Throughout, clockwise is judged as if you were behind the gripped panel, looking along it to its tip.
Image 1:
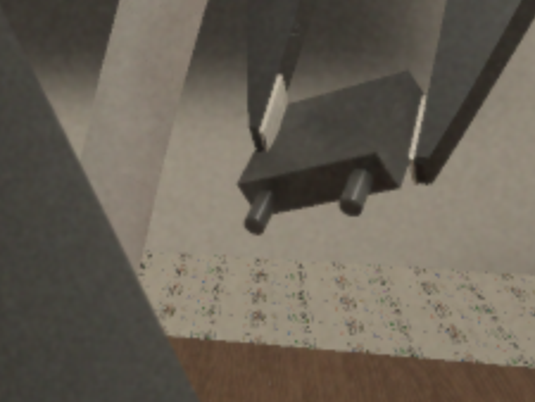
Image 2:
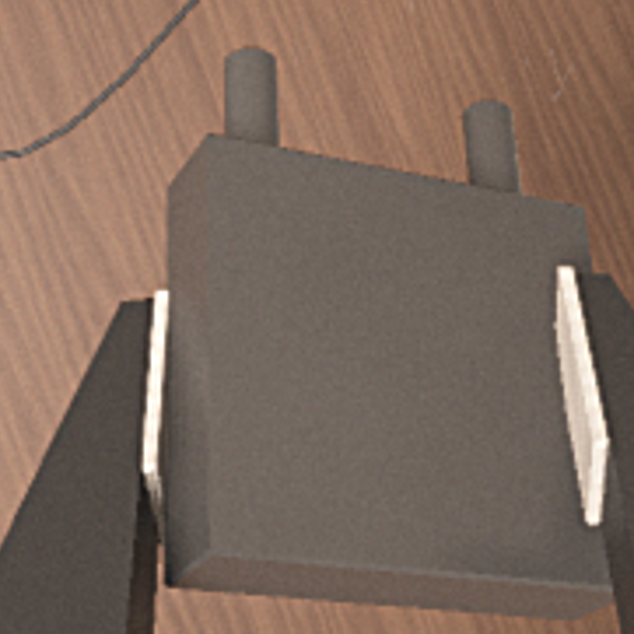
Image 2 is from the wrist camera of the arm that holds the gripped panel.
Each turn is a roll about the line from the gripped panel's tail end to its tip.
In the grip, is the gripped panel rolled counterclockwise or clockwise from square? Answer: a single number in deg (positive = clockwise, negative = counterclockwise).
+28
